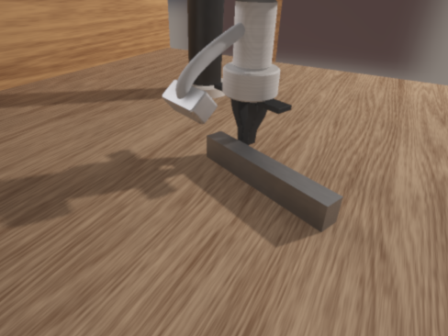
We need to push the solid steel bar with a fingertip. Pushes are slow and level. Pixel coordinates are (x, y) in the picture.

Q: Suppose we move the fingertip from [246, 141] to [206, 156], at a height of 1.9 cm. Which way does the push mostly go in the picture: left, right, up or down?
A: left

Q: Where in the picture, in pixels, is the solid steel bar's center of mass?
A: [262, 173]

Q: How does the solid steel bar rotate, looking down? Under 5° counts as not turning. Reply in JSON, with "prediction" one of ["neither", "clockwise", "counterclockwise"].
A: {"prediction": "counterclockwise"}
